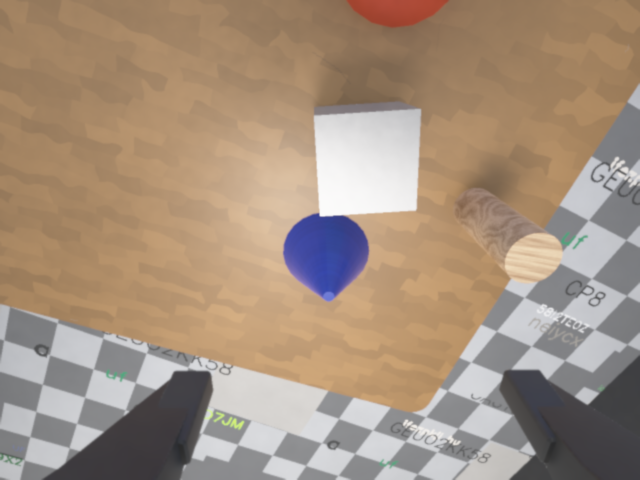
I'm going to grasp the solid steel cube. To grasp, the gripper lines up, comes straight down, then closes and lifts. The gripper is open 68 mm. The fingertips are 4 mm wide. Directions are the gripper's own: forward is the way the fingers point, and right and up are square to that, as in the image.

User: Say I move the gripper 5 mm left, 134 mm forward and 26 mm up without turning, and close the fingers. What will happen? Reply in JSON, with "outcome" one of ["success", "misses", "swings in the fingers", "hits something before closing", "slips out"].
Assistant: {"outcome": "hits something before closing"}

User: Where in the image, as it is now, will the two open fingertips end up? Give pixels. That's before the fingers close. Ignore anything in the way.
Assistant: (260, 154) and (387, 154)

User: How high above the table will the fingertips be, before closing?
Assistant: 25 mm

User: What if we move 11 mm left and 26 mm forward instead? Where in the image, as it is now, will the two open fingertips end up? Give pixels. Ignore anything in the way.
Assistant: (198, 315) and (425, 315)

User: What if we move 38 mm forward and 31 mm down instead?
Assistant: (248, 364) and (435, 364)

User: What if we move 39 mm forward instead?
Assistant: (242, 292) and (447, 292)

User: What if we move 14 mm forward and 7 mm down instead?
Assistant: (227, 361) and (473, 360)
